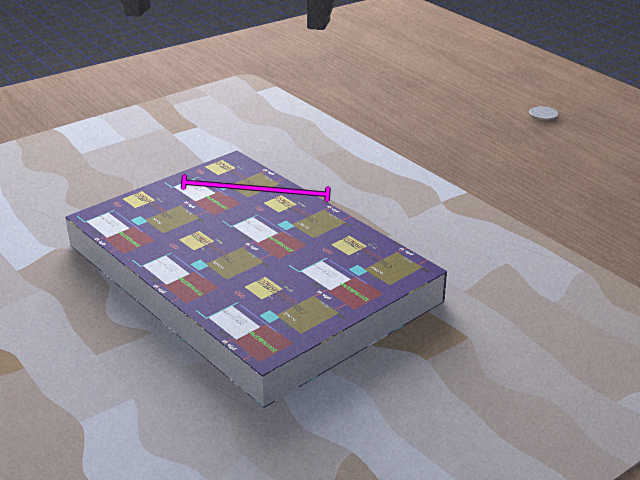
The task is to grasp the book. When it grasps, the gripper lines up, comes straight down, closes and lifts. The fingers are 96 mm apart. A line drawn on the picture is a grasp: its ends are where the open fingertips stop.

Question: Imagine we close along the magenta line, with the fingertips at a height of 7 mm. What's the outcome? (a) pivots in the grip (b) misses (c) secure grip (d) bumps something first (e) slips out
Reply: e
